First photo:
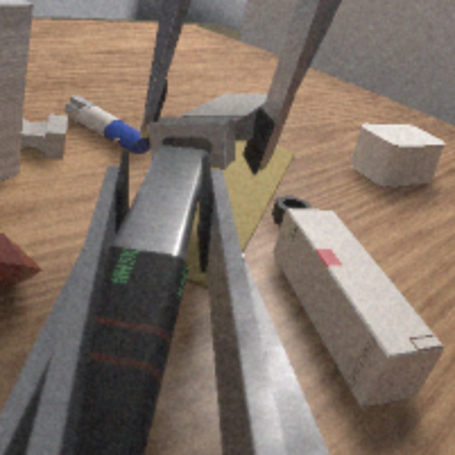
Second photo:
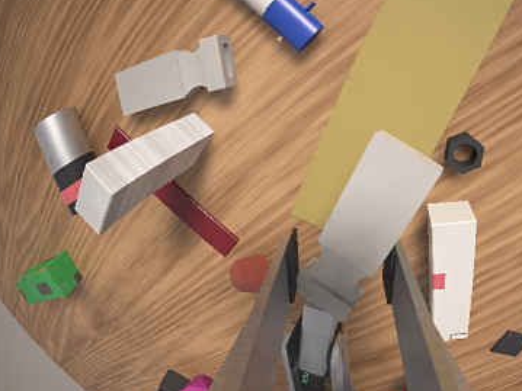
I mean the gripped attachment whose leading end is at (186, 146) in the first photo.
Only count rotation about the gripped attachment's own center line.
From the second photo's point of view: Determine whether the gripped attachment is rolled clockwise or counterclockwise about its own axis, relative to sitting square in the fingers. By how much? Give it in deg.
Clockwise, 24°
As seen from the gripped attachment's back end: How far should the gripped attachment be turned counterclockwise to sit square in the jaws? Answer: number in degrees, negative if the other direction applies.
24
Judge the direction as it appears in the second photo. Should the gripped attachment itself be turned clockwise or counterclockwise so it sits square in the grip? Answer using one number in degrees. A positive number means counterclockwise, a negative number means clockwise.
24
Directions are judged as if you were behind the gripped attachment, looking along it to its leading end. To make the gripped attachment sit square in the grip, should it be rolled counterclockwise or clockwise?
Counterclockwise
